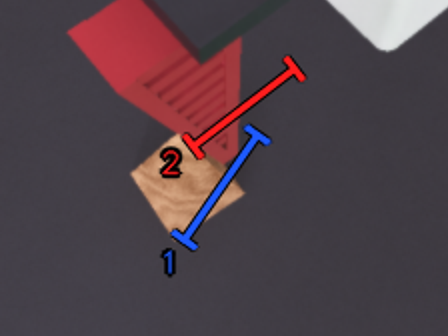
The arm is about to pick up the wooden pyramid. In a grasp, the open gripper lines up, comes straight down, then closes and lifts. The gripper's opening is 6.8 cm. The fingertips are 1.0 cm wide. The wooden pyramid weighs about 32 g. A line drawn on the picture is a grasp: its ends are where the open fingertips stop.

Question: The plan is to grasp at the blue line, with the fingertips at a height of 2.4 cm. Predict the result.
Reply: It slips out as the fingers close.
